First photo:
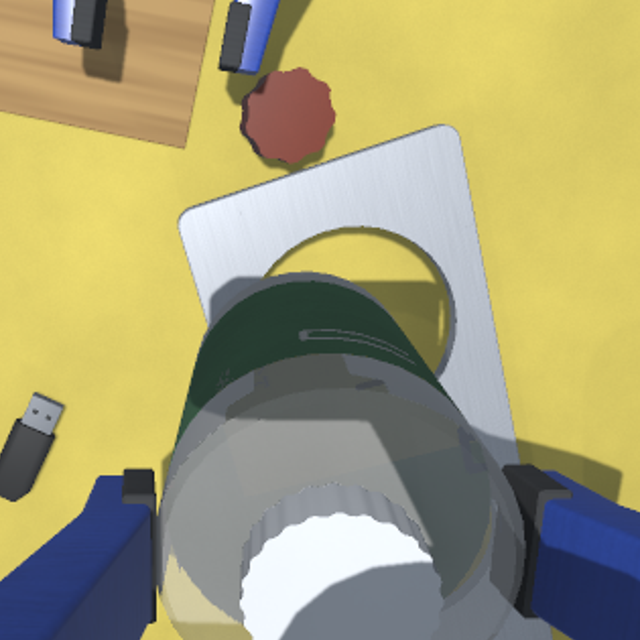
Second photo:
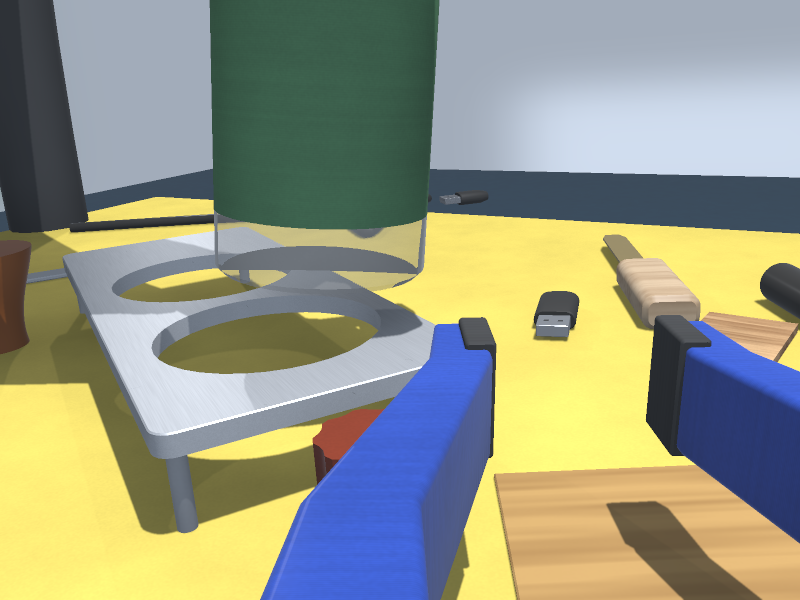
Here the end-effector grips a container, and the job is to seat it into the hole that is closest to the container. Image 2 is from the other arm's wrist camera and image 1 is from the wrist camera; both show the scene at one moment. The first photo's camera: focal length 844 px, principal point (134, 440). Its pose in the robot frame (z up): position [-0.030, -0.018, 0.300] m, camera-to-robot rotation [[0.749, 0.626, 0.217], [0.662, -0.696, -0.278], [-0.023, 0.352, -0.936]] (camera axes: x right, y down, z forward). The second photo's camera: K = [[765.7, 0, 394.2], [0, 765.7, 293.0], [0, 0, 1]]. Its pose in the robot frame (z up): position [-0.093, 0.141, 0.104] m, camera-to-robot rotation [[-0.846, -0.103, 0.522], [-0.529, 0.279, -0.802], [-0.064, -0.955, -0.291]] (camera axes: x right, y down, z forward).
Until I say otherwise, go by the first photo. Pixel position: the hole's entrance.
(349, 334)
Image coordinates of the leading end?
(299, 374)
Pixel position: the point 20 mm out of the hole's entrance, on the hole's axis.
(363, 349)
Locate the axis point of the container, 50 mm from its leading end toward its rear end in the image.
(308, 427)
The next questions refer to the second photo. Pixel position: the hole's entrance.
(268, 329)
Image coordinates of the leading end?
(320, 267)
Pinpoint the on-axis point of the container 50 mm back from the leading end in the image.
(323, 104)
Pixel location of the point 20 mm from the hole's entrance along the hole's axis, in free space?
(261, 266)
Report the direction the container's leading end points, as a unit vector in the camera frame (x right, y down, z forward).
[-0.05, 0.96, 0.28]
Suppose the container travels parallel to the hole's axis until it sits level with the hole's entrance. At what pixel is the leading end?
(325, 313)
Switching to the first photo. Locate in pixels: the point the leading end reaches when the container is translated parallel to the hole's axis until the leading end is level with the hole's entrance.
(291, 361)
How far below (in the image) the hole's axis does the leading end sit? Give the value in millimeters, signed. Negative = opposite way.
9
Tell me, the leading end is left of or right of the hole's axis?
Left
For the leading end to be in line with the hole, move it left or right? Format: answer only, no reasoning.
Right
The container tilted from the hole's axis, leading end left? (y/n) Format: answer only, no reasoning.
No
